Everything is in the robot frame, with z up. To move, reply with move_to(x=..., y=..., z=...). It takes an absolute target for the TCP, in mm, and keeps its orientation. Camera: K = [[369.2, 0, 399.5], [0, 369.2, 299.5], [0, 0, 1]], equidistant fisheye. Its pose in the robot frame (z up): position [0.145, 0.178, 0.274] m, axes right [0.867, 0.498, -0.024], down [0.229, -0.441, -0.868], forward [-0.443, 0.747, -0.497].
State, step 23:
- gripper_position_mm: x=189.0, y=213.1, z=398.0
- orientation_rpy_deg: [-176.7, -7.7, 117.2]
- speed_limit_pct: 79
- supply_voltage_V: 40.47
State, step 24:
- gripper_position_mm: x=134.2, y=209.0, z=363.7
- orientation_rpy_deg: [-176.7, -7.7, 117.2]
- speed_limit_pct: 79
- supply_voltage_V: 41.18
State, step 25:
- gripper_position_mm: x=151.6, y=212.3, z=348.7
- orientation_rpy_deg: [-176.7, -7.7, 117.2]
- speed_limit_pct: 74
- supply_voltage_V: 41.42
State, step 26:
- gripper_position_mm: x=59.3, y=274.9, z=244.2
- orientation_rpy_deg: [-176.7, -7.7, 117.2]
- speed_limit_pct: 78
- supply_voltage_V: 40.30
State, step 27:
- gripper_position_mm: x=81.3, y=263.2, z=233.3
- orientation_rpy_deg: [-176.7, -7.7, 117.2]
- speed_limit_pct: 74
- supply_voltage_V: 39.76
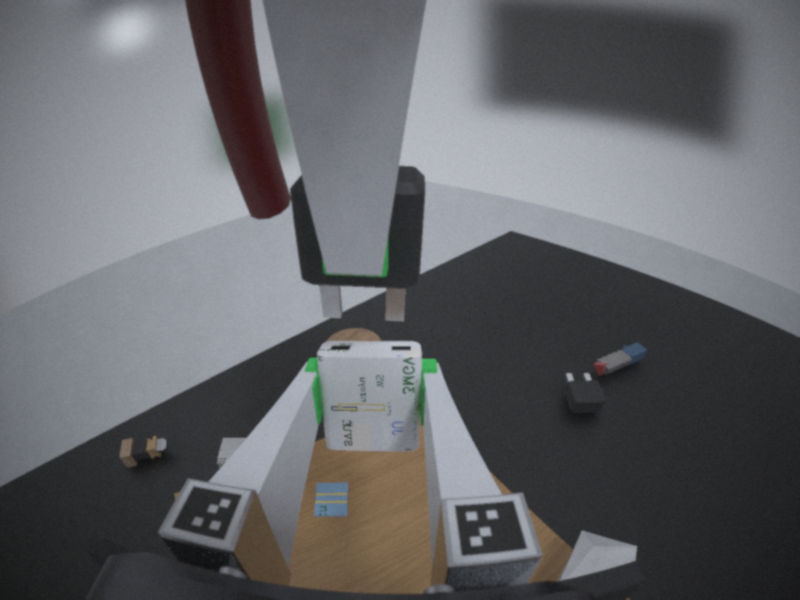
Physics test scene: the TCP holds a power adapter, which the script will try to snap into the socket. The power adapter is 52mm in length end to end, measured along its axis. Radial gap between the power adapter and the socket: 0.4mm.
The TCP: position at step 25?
x=151.6, y=212.3, z=348.7

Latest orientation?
[-176.7, -7.7, 117.2]

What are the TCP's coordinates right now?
x=81.3, y=263.2, z=233.3
